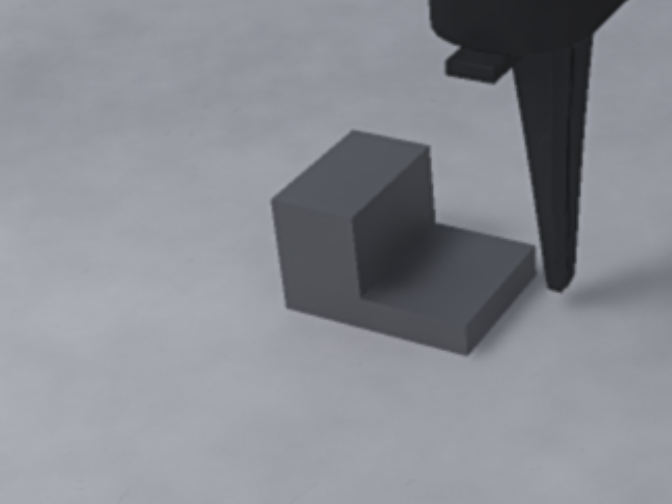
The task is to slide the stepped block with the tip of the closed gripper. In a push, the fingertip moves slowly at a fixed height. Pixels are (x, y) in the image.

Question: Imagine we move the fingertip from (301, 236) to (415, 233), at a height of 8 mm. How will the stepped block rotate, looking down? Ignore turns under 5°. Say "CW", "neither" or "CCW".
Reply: CW
